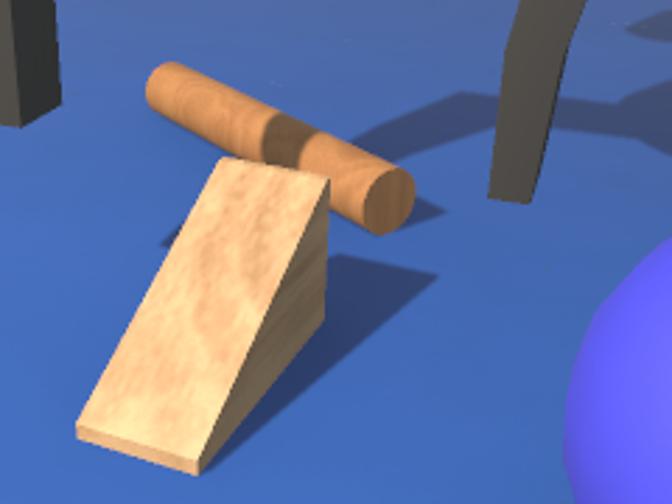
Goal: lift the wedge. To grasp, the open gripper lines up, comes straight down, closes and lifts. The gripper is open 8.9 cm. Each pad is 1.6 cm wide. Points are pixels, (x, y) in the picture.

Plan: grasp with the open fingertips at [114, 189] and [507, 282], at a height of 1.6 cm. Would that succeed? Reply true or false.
true
